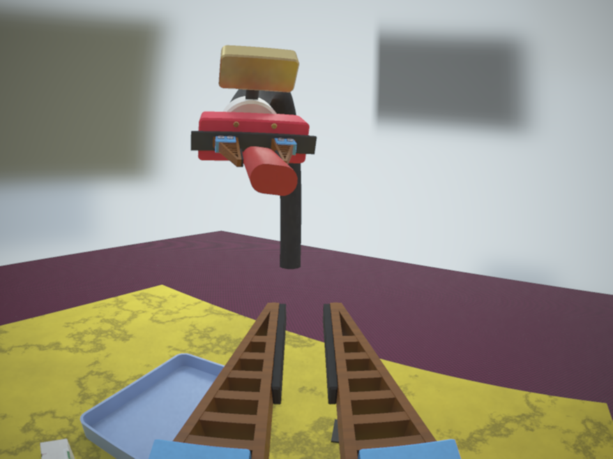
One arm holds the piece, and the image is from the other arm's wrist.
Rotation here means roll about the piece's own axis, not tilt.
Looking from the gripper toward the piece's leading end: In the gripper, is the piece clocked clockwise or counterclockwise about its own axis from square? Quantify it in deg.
Counterclockwise, 5.4°
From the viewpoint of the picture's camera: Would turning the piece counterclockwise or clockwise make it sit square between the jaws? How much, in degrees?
Counterclockwise, 5.4°
